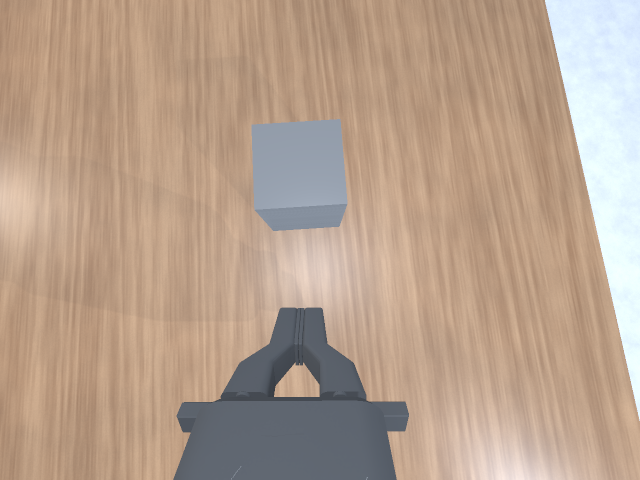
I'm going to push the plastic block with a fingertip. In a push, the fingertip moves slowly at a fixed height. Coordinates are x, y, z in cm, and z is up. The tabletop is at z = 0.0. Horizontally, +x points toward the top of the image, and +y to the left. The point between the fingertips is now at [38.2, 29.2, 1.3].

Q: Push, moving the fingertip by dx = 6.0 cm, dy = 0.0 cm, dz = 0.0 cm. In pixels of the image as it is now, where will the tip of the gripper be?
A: [302, 211]

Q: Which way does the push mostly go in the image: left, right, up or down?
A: up

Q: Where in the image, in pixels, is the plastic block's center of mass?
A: [302, 183]

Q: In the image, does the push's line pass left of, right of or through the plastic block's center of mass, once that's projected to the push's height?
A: Through it

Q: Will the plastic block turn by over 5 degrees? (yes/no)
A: no

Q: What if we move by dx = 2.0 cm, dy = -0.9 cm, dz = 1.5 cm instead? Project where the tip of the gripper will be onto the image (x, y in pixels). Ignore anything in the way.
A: [317, 281]

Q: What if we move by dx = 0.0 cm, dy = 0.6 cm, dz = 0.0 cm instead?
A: [291, 318]
